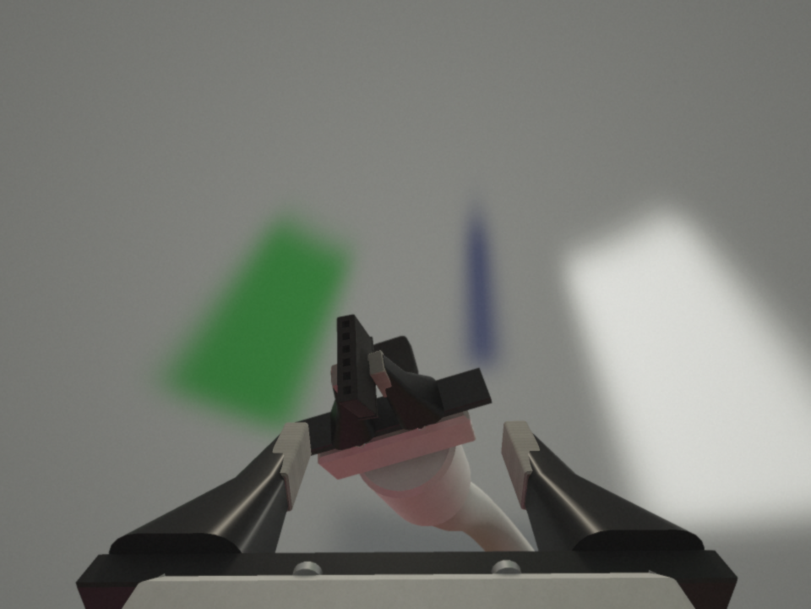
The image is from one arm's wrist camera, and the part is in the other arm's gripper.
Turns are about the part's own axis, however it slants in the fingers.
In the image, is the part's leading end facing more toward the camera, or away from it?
toward
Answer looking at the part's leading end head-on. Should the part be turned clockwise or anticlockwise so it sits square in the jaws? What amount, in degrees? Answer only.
anticlockwise, 7°
